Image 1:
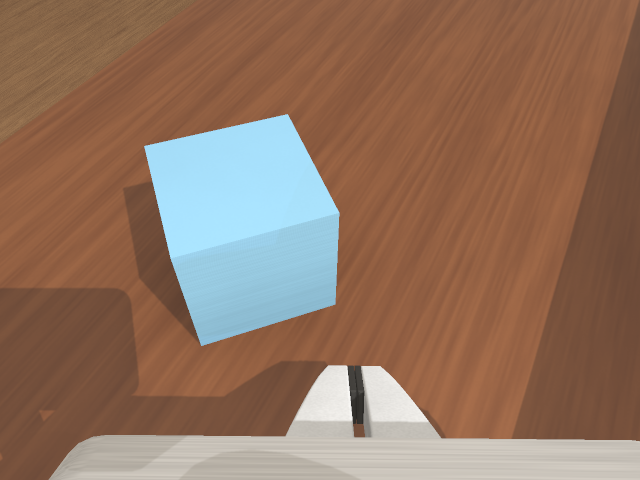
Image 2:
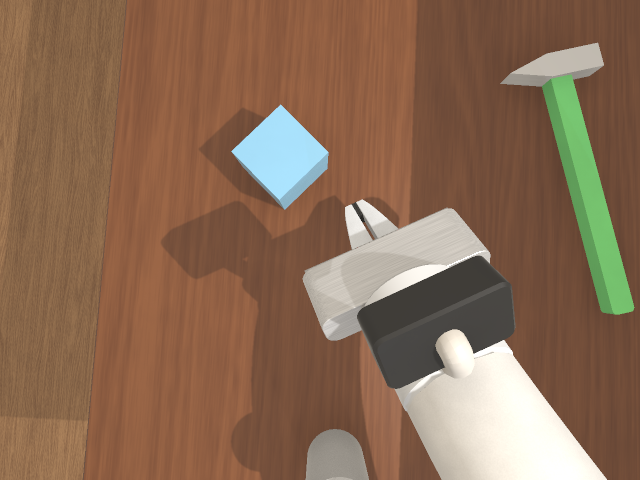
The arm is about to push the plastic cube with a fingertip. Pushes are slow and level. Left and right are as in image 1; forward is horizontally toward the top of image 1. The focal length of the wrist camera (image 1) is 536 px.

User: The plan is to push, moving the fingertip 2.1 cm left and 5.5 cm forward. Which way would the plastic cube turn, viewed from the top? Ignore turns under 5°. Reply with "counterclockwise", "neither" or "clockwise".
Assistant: counterclockwise

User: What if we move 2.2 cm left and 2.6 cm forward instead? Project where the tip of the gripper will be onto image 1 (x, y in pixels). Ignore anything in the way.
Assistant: [286, 310]

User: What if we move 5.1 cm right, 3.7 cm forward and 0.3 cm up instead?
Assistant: [493, 277]

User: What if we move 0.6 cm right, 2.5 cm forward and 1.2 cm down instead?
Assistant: [366, 329]

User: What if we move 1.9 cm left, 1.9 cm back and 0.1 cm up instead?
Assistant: [290, 438]

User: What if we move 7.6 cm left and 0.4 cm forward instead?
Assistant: [113, 367]
